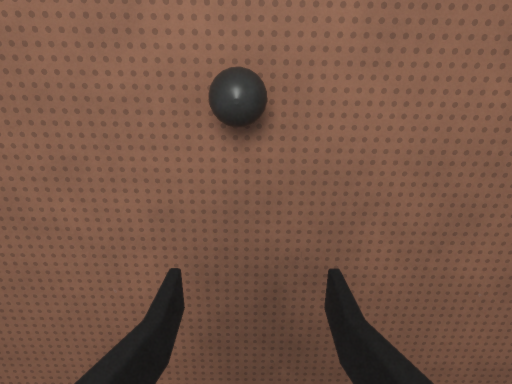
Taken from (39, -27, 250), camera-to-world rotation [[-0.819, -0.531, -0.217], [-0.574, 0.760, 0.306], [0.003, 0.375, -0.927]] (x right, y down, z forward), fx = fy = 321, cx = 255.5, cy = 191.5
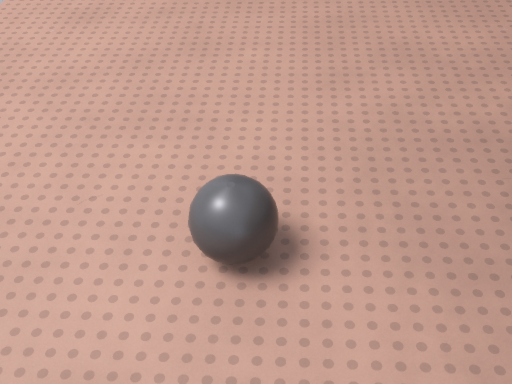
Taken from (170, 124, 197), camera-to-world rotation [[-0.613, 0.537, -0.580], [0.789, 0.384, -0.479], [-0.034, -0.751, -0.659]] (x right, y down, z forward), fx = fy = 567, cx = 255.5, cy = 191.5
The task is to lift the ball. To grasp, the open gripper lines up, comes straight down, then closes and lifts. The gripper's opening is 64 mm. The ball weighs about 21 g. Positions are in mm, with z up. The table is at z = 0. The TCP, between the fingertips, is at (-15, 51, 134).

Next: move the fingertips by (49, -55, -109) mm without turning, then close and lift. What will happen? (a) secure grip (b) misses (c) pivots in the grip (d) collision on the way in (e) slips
a

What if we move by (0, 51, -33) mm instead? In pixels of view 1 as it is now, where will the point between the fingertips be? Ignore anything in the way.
(205, 311)

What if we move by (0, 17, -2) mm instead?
(233, 311)

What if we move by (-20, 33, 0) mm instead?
(250, 353)
